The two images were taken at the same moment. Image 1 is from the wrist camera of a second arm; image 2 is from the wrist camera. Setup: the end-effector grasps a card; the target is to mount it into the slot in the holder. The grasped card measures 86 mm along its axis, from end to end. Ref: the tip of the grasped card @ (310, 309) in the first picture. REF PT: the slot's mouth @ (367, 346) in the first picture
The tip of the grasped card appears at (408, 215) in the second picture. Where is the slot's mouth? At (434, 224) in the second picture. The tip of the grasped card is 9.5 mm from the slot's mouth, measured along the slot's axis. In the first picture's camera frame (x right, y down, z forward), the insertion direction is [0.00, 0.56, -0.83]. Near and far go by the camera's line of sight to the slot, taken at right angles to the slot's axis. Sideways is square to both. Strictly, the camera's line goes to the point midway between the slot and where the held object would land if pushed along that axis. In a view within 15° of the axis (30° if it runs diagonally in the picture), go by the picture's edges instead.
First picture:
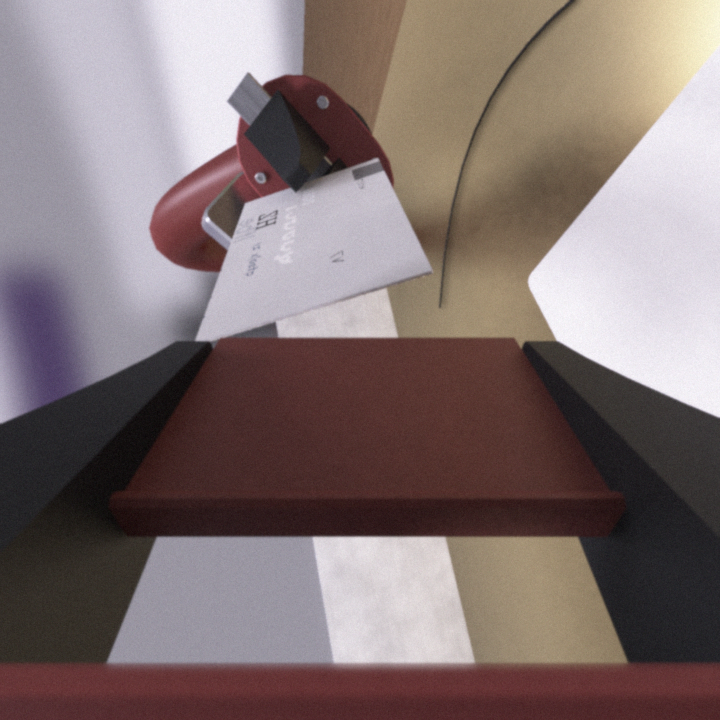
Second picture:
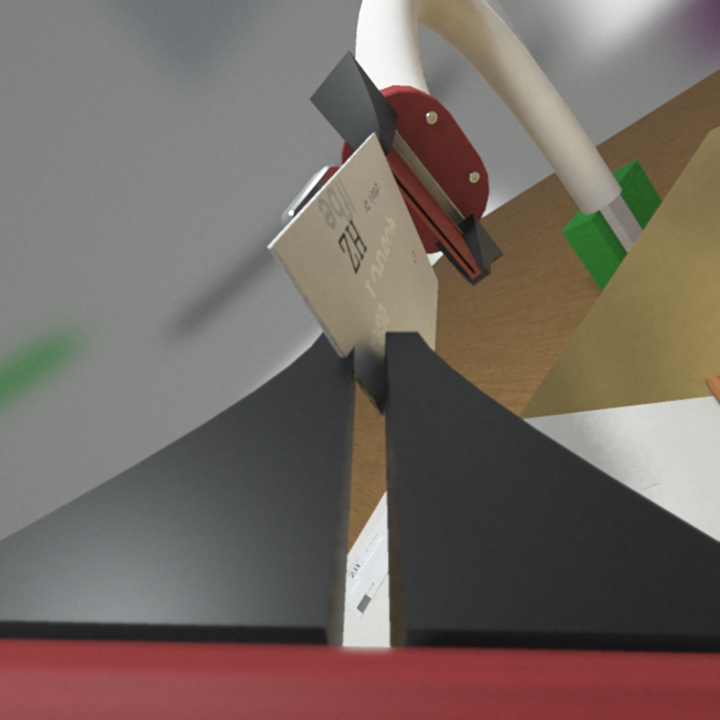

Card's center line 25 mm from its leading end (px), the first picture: (310, 255)
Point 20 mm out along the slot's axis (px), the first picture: (367, 302)
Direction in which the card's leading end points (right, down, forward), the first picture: [0.11, 0.66, -0.75]
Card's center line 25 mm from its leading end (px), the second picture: (401, 244)
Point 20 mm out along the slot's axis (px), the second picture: (442, 246)
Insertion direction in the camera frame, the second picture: [0.00, -0.62, 0.78]
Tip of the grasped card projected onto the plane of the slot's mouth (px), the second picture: (406, 206)
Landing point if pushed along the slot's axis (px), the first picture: (303, 332)
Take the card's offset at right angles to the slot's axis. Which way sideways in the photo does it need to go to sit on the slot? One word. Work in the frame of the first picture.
right
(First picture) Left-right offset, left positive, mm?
13 mm
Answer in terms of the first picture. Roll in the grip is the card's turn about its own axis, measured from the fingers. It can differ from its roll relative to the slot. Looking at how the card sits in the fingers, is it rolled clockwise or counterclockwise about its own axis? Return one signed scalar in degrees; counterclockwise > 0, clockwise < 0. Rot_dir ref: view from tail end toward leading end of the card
+27.5
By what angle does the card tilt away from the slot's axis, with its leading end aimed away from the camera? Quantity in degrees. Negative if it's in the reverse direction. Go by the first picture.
+6.6
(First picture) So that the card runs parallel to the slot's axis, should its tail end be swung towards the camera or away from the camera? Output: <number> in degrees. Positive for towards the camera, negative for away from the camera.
-6.6
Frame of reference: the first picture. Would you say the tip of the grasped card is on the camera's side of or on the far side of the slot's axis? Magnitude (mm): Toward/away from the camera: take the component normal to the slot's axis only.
Camera's side, 1 mm
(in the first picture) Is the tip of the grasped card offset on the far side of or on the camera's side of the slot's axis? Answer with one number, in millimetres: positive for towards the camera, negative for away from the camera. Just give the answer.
+1
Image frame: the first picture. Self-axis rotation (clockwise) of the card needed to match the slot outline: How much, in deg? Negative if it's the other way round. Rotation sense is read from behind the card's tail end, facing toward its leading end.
-16.3
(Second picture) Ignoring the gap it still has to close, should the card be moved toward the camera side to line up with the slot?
No
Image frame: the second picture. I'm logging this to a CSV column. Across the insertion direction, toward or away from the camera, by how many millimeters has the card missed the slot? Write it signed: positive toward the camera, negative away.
10
